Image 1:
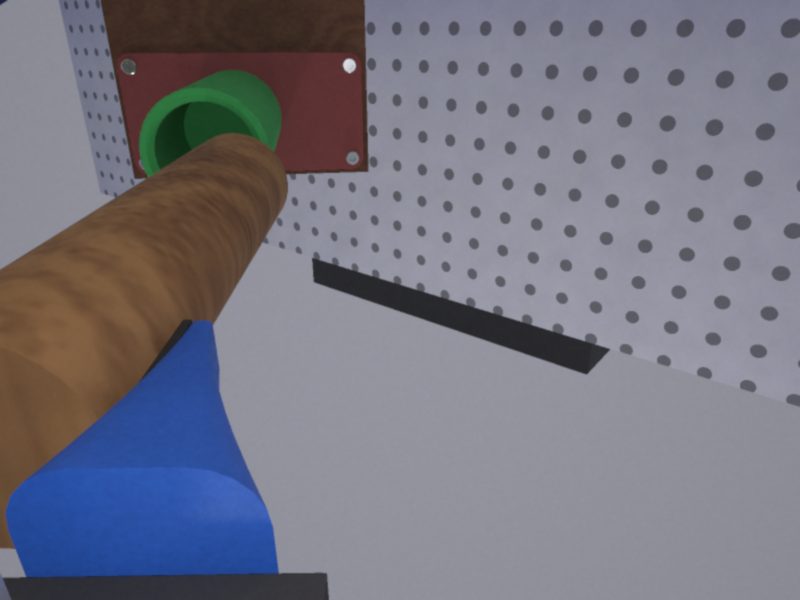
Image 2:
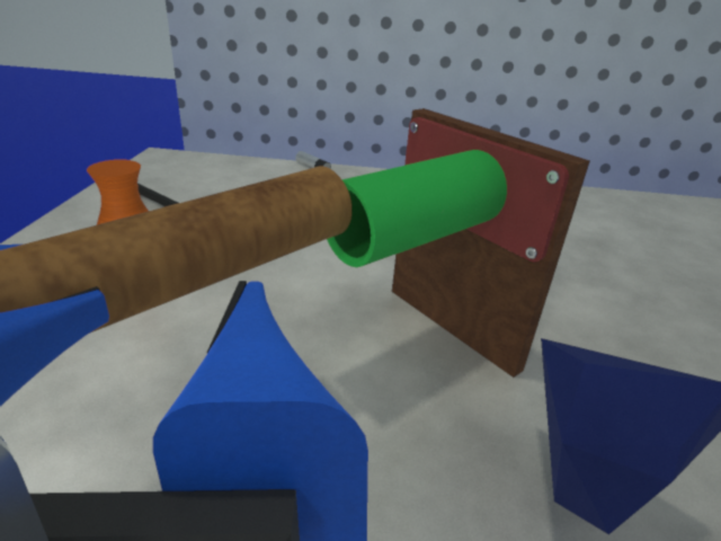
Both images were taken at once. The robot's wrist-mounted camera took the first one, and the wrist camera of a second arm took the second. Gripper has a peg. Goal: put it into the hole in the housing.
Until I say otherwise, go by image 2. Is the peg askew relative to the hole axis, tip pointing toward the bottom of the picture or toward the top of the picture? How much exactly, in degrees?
Up, 3°

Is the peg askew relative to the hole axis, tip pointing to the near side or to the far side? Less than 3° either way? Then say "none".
Far side

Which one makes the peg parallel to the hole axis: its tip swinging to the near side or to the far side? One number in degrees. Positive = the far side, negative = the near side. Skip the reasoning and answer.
-6

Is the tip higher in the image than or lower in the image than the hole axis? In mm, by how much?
Higher, 12 mm

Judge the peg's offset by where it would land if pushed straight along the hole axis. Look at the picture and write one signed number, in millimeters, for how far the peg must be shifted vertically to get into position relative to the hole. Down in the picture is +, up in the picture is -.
+12 mm

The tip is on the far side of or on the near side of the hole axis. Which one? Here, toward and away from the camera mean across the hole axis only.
Far side
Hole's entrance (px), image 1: [205, 154]
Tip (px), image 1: [238, 183]
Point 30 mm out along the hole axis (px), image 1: [188, 175]
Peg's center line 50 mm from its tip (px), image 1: [191, 232]
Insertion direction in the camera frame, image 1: [-0.15, -0.42, 0.90]
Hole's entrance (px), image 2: [345, 225]
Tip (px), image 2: [326, 201]
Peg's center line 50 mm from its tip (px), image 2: [231, 232]
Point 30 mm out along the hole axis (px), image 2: [288, 241]
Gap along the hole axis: 4 mm
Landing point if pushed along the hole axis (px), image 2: [333, 199]
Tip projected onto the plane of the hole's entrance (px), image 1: [239, 180]

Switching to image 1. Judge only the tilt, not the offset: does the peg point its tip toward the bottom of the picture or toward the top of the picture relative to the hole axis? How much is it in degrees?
0°

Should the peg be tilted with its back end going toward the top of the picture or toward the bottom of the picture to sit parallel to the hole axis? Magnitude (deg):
0°
